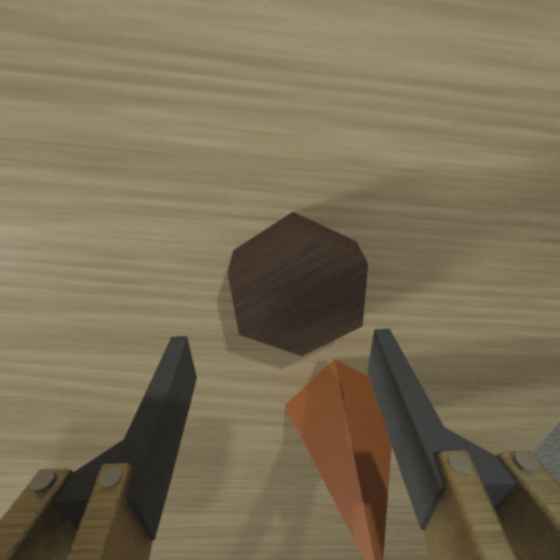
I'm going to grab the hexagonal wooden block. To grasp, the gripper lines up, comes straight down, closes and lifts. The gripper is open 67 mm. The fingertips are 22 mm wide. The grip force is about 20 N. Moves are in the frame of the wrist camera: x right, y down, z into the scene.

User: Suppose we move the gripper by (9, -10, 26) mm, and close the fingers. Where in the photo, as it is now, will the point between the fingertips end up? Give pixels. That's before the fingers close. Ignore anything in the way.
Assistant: (301, 319)

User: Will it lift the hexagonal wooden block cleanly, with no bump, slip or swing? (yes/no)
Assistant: yes
